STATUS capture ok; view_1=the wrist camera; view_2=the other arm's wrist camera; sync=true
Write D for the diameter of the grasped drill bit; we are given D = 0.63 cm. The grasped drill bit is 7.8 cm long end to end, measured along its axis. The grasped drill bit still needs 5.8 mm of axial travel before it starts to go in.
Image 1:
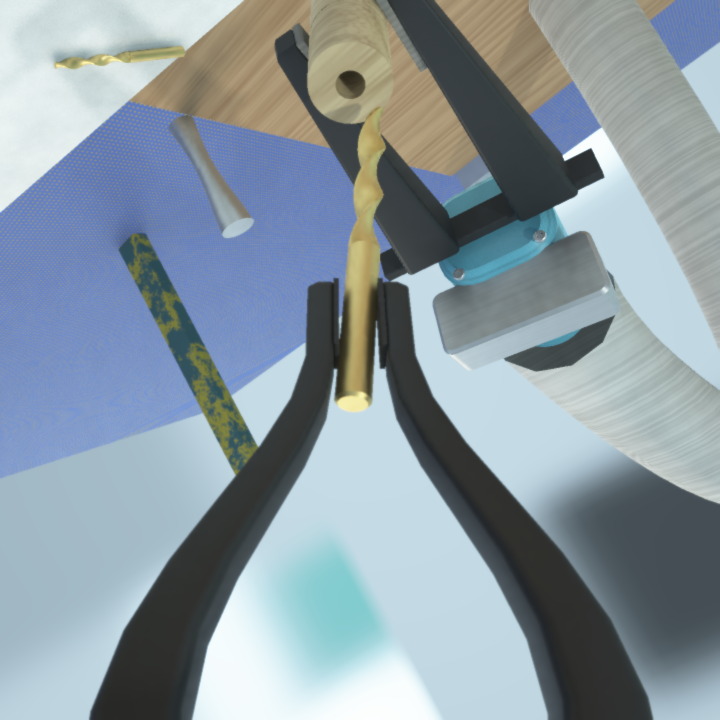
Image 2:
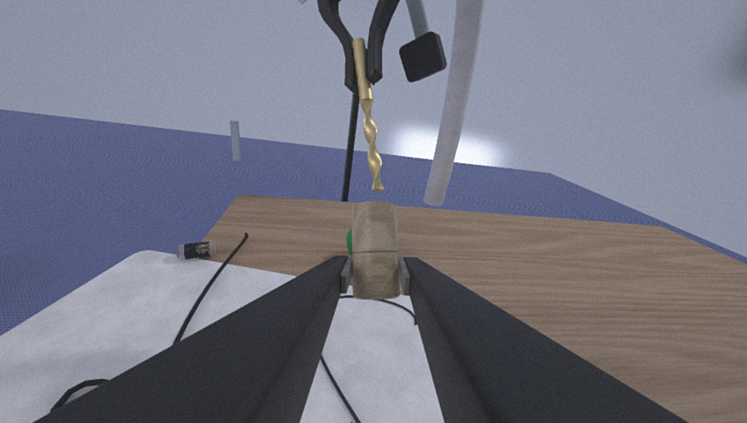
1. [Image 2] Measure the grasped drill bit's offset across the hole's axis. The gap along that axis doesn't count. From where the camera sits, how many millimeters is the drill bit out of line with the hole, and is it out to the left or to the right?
2.2 mm, to the right
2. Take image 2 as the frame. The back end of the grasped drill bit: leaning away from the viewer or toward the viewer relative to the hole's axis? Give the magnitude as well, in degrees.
0°
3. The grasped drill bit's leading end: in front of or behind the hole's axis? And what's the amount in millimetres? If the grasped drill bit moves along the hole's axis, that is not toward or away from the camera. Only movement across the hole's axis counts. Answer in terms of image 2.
6.7 mm in front
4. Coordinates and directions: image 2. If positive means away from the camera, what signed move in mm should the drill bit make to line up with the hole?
+6.7 mm
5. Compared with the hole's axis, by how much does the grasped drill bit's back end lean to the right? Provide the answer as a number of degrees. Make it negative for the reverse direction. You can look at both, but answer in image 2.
-6
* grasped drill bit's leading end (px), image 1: (374, 116)
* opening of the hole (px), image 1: (350, 85)
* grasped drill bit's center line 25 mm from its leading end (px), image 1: (368, 189)
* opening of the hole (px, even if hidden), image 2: (373, 206)
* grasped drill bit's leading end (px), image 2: (378, 190)
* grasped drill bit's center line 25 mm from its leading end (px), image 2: (371, 137)
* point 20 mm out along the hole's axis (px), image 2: (372, 165)
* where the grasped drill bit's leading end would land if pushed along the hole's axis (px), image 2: (378, 203)
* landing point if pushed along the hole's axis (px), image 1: (373, 103)
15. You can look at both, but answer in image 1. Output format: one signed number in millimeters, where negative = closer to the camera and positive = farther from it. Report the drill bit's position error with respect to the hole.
4.9
